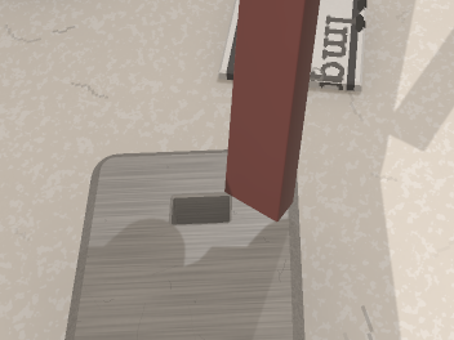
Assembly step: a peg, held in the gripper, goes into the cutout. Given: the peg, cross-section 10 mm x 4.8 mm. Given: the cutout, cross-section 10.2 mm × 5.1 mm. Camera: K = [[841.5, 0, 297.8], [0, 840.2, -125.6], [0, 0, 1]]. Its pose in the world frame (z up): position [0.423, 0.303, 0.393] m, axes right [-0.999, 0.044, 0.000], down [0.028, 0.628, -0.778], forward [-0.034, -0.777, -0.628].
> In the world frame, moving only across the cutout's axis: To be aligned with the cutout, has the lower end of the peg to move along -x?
no
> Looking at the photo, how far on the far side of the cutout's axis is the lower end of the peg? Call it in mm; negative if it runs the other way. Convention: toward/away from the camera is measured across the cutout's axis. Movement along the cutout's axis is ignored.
-9.7
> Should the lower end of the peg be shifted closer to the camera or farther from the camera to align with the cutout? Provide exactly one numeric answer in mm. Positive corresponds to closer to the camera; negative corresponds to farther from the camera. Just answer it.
-9.7
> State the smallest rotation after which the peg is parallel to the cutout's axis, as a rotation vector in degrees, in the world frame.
[-10, 6, 0]
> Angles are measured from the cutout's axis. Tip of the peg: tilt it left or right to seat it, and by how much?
Right by 7°
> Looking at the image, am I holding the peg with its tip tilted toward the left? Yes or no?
Yes
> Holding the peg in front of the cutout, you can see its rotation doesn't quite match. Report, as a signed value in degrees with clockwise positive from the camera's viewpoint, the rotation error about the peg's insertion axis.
+34 degrees
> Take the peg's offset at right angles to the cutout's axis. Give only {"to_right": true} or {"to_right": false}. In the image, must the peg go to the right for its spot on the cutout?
{"to_right": false}
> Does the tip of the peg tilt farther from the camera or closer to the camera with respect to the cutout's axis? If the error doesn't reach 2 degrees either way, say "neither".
closer
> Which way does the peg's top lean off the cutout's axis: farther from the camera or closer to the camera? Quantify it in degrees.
9 degrees farther
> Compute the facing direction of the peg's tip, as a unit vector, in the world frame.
[0.10, 0.17, -0.98]
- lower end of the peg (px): [258, 196]
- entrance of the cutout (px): [200, 208]
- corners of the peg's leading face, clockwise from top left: [241, 171], [293, 201], [277, 222], [223, 191]
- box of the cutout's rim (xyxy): [170, 194, 229, 223]
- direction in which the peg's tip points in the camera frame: [-0.10, 0.87, 0.48]
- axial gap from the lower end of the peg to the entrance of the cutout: 18.0 mm
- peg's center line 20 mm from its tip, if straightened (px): [254, 120]
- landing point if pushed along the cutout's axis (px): [261, 253]
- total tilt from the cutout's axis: 12 degrees
